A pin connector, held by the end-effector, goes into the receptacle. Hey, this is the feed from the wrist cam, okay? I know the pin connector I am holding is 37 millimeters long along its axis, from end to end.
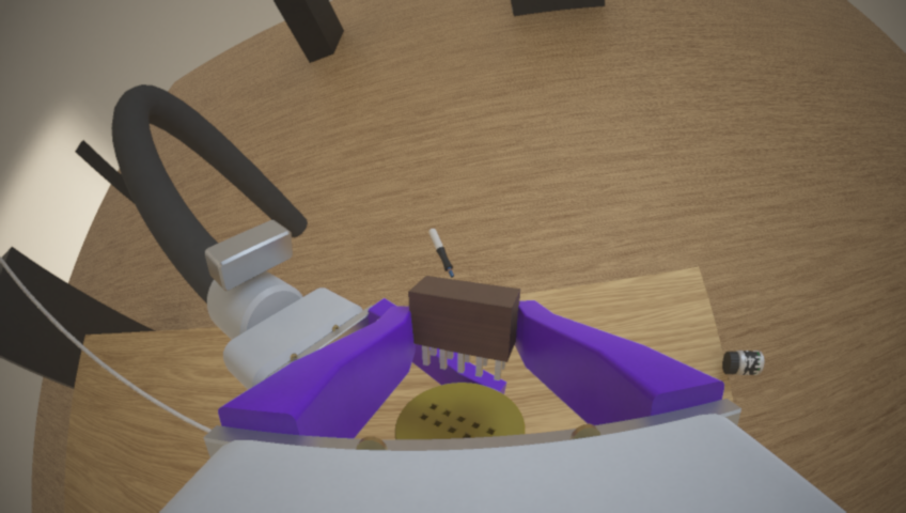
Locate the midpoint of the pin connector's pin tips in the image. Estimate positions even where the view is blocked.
(464, 366)

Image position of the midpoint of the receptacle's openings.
(456, 424)

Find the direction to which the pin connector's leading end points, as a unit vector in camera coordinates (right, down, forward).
[0.00, 0.94, 0.35]

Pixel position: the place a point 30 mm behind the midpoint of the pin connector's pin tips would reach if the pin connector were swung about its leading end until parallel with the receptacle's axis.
(462, 308)

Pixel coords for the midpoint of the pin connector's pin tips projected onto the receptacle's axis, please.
(453, 377)

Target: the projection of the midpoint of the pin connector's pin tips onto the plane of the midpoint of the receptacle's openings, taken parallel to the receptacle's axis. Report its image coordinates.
(465, 412)

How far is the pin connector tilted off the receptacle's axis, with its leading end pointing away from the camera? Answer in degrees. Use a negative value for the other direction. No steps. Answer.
-5

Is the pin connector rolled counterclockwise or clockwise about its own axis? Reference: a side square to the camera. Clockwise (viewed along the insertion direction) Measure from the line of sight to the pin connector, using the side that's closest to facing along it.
clockwise

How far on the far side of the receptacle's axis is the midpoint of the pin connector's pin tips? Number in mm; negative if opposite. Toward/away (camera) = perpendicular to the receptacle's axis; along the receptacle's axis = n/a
+7

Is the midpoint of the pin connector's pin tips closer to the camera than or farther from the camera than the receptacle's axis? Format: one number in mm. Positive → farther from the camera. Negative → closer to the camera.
+7

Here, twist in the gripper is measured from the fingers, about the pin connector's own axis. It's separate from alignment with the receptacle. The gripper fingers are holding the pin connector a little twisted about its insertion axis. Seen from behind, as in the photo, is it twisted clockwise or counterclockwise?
Clockwise

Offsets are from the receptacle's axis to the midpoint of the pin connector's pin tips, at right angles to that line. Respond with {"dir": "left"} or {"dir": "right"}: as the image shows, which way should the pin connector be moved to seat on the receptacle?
{"dir": "left"}

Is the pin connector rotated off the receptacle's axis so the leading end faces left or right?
left

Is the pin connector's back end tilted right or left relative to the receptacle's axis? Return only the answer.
right

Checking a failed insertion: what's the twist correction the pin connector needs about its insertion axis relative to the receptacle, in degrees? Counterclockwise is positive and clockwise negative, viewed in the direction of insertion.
-12°
